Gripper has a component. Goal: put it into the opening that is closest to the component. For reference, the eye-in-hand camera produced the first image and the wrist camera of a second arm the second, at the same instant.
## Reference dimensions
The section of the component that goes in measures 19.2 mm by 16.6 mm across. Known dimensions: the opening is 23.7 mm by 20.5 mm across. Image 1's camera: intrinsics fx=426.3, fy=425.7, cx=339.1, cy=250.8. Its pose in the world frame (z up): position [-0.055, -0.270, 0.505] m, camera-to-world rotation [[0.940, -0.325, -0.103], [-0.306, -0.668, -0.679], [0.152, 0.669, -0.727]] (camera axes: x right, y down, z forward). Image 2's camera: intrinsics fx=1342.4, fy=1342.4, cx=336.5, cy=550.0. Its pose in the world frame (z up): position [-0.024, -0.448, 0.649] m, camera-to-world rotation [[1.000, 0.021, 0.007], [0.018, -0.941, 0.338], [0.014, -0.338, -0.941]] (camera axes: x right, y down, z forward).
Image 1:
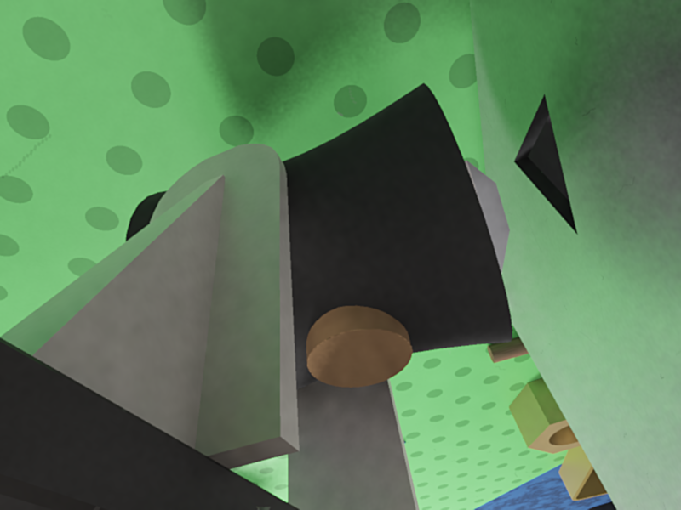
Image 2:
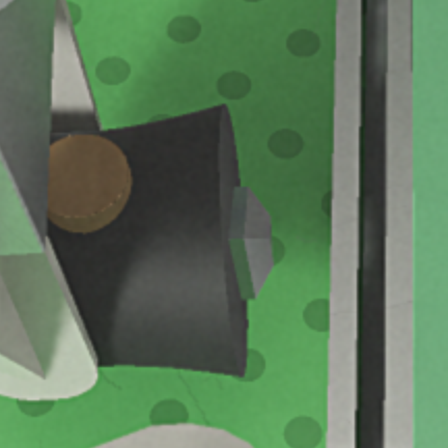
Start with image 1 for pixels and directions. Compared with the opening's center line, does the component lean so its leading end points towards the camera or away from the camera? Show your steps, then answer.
If it were straight, the component would be seen about 75° from end-on
It's seen about 79° from end-on
Its tail end leans 79 - 75 = 4° away from the camera, so its leading end points towards the camera
Answer: towards

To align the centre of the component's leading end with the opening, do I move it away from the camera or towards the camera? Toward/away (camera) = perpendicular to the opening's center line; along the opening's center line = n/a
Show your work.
Image 1: leading end at (499, 204), opening at (542, 165)
Image 2: leading end at (271, 240), opening at (332, 260)
Let g be the gap along the axis, d the offset away from image 1's camera, and s the offset downward in image 1
s ≈ 3.9 mm
In image 1 it looks 8.1 mm out along the axis: 0.93 g + 0.37 d - 0.01 s = 8.1
In image 2 it looks -3.1 mm across the axis (down is positive): 0.96 d + 0.27 s = -3.1
Solving: g = 10.5 mm, d = -4.3 mm
Answer: away

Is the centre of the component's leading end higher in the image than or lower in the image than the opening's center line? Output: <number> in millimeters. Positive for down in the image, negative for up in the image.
3.9

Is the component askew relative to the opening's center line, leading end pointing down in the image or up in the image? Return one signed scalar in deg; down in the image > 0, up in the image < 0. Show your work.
Leading end at (499, 204)
30 mm back along its center line: (333, 261)
If it were straight, that would be at (331, 262)
The difference has a component of 0.5 px down in the image
At about 5.61 px/mm, that's 0.5 / 5.61 = 0.1 mm
Its tail end leans asin(0.1 / 30) = 0° that way
Answer: 0

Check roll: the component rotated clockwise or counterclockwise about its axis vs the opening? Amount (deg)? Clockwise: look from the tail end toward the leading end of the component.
0°
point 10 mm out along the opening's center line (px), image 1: (487, 184)
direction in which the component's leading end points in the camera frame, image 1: [0.93, -0.32, -0.18]
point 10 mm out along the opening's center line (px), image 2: (274, 258)
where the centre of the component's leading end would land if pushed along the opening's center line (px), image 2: (332, 241)
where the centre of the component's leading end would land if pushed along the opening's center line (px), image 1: (560, 183)

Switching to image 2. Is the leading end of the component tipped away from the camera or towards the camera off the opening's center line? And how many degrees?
towards, 1°
